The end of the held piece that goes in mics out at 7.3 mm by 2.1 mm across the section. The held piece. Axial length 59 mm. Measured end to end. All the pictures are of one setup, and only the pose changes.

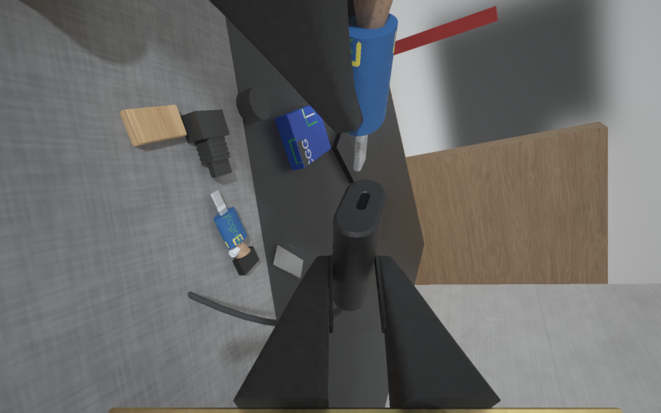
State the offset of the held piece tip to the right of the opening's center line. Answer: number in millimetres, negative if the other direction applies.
-2.0
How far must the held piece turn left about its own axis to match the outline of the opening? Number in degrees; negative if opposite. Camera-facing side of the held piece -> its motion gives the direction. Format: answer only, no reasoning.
0
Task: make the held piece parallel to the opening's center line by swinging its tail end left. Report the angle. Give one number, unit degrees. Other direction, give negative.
0
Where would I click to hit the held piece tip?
(359, 164)
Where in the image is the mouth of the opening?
(363, 200)
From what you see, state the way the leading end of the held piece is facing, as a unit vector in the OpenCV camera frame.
[0.00, 0.70, 0.72]

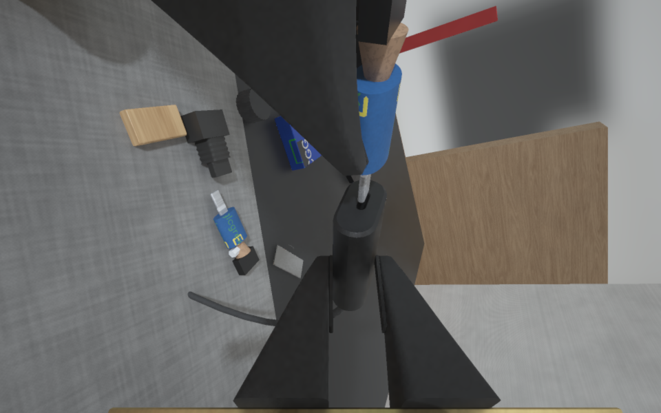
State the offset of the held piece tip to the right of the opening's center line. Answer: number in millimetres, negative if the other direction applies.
-0.1
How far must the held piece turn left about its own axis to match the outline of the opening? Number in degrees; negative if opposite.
0
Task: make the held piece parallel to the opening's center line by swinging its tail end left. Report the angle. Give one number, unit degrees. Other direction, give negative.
1
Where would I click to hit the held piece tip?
(363, 195)
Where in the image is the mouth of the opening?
(363, 200)
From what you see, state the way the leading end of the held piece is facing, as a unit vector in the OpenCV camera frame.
[-0.01, 0.70, 0.72]

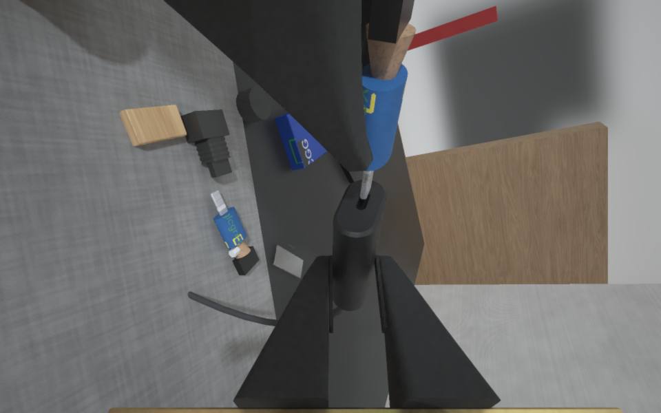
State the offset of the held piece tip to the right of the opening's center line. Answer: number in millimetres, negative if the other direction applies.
0.5
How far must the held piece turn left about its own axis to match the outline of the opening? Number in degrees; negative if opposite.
0
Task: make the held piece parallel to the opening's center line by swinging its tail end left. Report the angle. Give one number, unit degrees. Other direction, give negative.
2
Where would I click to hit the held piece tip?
(365, 192)
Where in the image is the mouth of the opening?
(363, 200)
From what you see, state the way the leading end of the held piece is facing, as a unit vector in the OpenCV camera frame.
[-0.04, 0.71, 0.71]

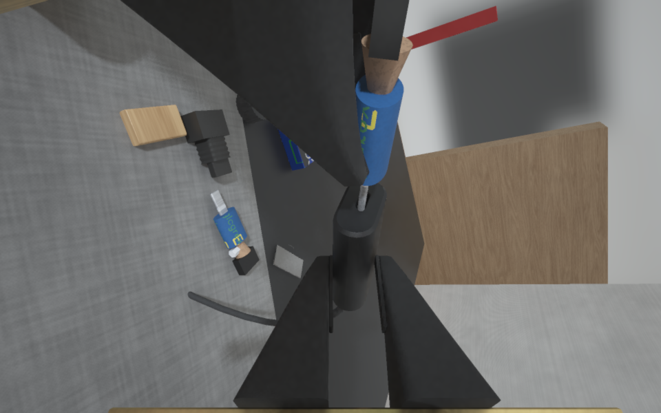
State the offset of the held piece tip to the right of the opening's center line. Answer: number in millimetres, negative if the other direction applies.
-0.2
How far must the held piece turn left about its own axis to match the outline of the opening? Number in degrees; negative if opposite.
8
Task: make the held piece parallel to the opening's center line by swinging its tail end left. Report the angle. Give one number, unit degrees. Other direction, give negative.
2
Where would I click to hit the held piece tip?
(361, 203)
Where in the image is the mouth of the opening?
(363, 200)
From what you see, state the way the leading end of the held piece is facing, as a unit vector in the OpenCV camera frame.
[-0.04, 0.70, 0.71]

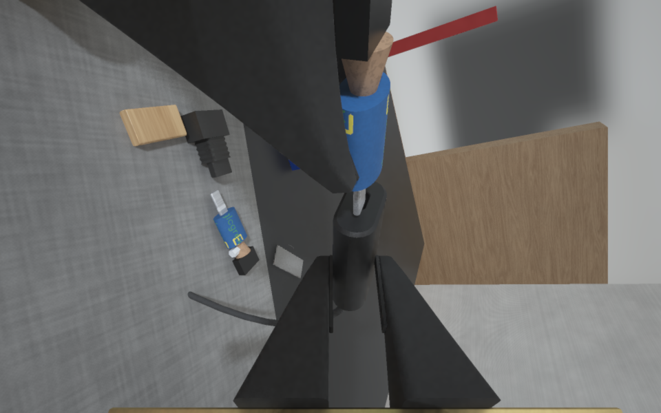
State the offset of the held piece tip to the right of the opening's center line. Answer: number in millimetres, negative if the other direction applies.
-1.0
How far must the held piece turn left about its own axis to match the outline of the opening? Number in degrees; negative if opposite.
0
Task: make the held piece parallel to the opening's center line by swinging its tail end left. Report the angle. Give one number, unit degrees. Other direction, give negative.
-2
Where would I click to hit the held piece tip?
(359, 207)
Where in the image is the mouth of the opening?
(363, 200)
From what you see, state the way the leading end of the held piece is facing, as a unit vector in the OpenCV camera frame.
[0.04, 0.67, 0.74]

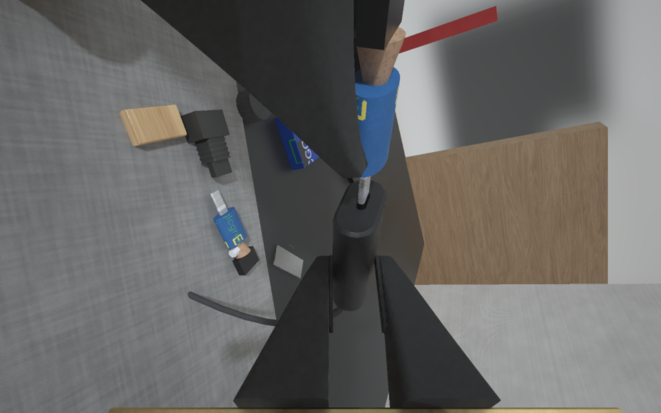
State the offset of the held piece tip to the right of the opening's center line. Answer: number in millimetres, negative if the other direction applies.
0.0
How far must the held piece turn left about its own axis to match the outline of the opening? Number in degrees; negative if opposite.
0
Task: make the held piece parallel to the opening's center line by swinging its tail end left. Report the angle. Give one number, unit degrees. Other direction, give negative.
0
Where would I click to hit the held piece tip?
(363, 196)
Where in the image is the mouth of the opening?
(363, 200)
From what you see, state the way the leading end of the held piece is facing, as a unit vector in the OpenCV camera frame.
[0.00, 0.70, 0.72]

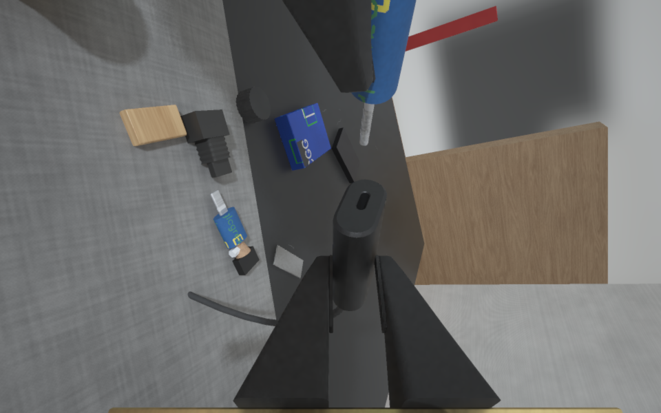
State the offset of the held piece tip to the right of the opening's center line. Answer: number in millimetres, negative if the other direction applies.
-1.4
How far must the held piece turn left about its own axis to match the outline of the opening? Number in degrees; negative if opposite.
13
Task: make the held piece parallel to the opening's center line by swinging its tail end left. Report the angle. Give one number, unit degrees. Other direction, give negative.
3
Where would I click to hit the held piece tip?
(364, 136)
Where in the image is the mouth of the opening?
(363, 200)
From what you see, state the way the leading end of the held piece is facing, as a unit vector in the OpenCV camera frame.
[-0.04, 0.63, 0.78]

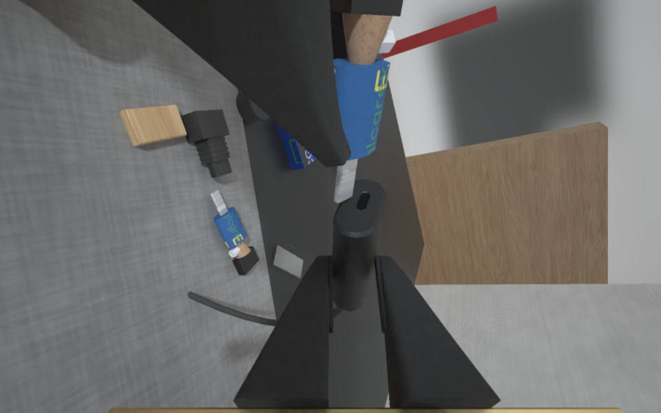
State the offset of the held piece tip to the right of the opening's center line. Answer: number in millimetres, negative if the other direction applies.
-6.0
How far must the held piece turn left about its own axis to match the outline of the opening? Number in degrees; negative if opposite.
-25
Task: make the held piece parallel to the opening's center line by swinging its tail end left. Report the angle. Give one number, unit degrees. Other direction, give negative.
4
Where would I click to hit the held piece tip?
(343, 198)
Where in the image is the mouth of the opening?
(363, 200)
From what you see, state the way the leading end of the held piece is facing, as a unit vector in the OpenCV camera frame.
[-0.09, 0.84, 0.54]
